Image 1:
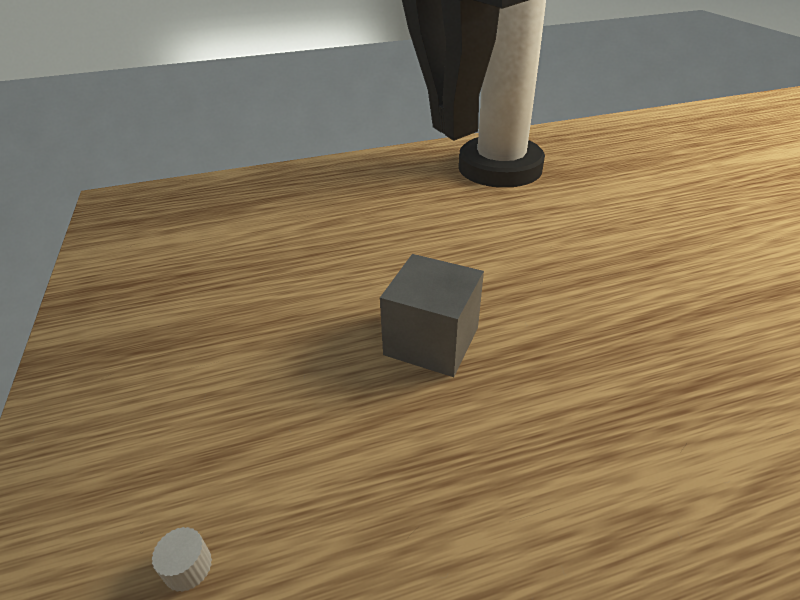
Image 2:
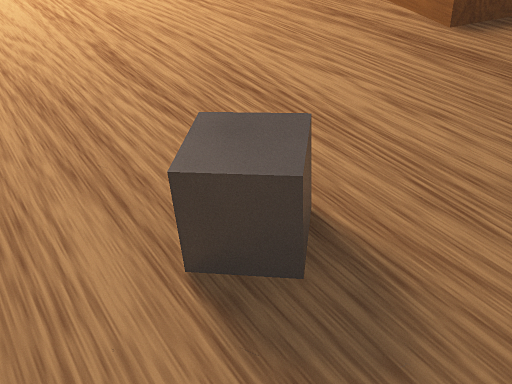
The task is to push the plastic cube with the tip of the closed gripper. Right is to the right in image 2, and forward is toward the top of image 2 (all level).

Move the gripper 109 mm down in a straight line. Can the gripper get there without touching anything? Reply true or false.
false
